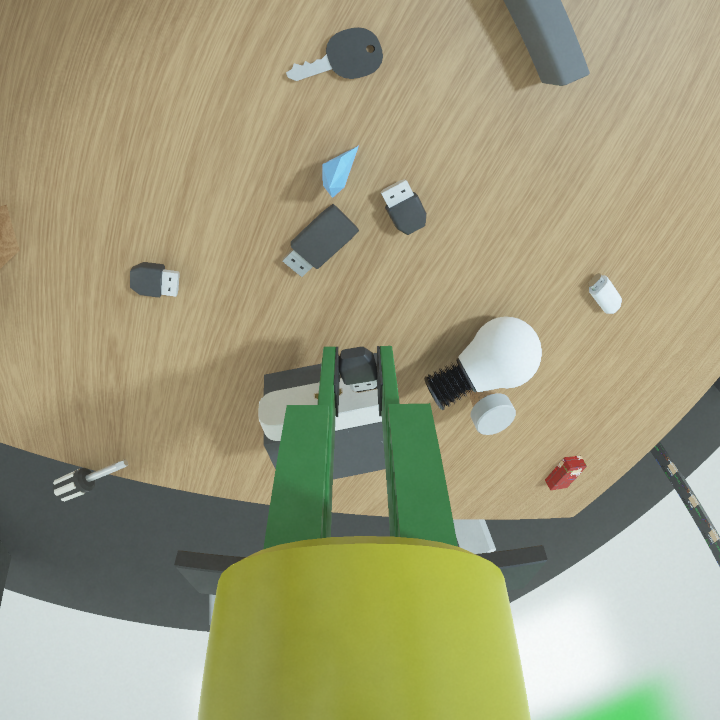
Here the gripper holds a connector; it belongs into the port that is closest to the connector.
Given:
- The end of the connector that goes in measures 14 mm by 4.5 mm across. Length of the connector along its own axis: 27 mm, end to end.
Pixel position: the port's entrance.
(366, 387)
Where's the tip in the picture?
(364, 386)
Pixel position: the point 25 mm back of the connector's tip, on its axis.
(353, 355)
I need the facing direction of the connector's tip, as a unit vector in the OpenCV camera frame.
[0.20, 0.63, 0.75]
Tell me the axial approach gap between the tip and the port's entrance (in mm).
8 mm
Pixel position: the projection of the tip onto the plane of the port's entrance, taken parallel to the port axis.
(365, 397)
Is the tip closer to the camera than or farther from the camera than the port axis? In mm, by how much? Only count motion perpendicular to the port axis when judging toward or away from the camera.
closer, 7 mm
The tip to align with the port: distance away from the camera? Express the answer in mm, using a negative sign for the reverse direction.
+7
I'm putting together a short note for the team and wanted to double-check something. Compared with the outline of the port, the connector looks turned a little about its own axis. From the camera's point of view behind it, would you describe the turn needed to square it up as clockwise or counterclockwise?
Counterclockwise
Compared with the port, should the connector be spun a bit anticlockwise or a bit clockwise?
anticlockwise
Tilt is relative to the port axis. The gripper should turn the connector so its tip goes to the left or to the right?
So the tip goes to the left.
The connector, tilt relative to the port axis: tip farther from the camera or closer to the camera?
farther
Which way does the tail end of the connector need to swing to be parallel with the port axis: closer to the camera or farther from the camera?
farther
